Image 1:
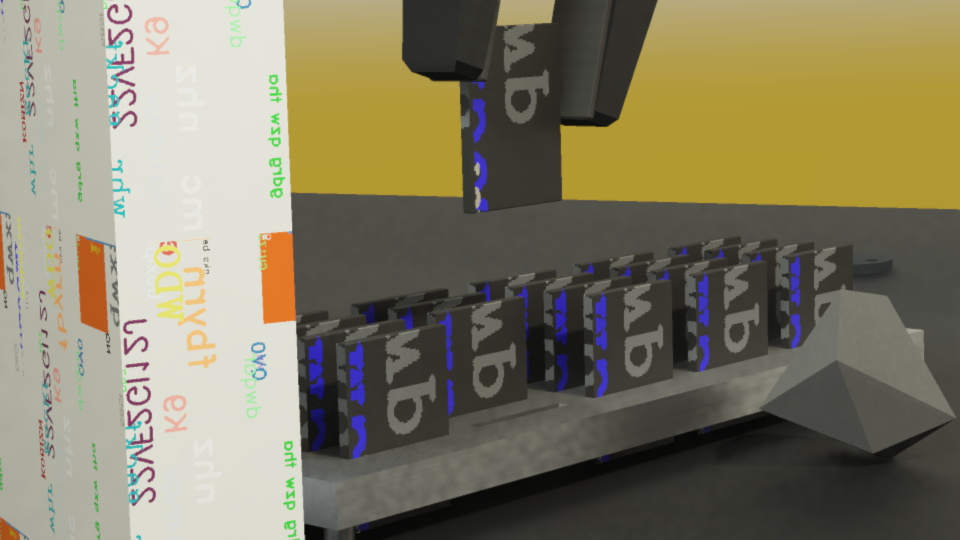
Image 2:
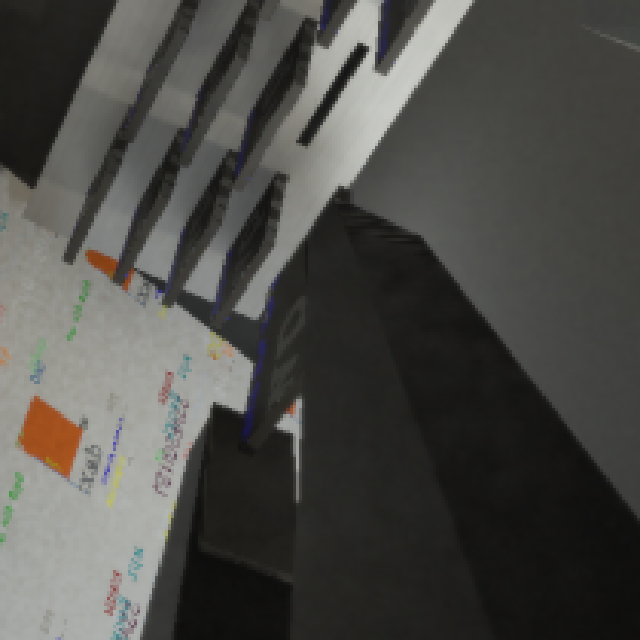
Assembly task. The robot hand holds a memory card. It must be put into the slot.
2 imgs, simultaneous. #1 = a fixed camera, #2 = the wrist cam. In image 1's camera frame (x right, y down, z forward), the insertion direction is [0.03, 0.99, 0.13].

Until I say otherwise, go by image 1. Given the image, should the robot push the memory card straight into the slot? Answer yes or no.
Yes. It's lined up and straight, so push it straight in.
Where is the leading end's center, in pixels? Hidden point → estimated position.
(513, 206)
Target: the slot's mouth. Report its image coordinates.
(519, 414)
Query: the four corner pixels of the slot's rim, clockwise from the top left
(468, 425), (558, 403), (568, 404), (479, 427)
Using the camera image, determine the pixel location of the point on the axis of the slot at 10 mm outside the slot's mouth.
(518, 359)
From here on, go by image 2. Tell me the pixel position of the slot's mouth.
(331, 96)
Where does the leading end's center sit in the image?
(308, 241)
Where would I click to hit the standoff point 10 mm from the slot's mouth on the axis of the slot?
(326, 130)
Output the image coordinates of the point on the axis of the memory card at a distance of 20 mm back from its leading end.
(293, 339)
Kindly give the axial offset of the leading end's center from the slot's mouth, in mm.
38
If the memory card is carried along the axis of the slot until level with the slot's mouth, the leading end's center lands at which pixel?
(331, 97)
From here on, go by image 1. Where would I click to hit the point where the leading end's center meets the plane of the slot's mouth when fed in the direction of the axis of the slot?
(519, 415)
